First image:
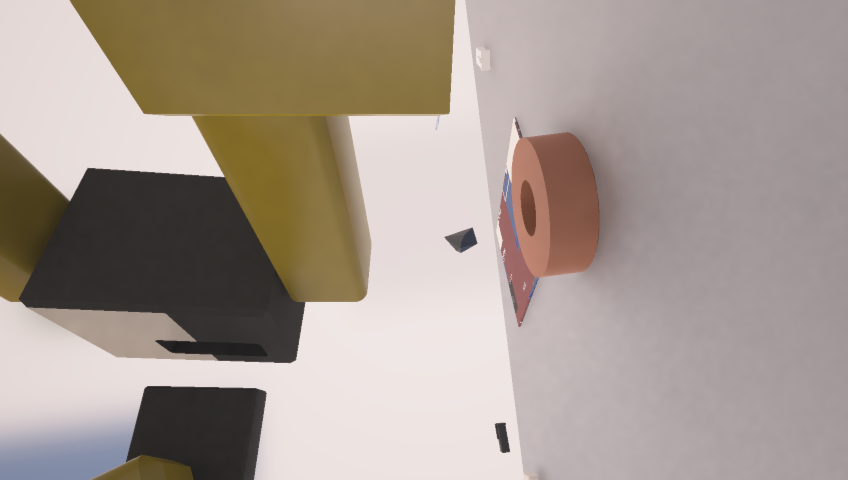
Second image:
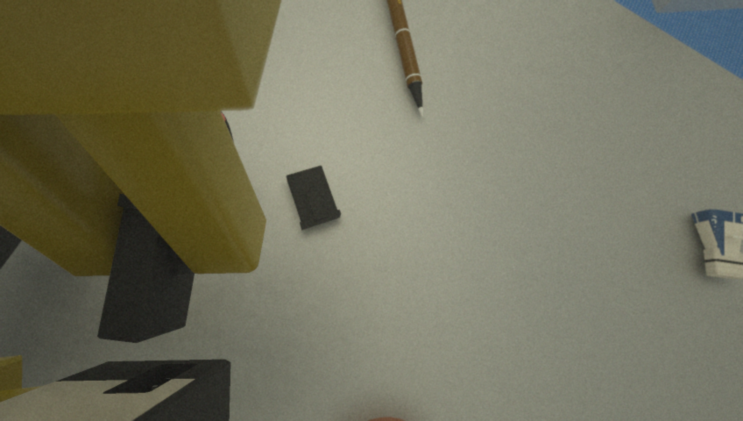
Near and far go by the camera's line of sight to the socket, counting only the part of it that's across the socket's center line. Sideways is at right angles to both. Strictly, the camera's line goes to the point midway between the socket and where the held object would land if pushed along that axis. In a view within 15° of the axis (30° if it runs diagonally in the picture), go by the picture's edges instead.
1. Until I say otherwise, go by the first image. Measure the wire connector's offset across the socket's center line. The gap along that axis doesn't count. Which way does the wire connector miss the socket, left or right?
right
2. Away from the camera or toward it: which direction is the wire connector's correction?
Away from the camera.
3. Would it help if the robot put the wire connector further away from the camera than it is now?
Yes
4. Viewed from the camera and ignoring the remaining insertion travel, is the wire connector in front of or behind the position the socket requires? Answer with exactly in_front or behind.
in_front
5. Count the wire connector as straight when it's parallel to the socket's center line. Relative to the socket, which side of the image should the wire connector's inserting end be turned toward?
Right
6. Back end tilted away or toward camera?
away
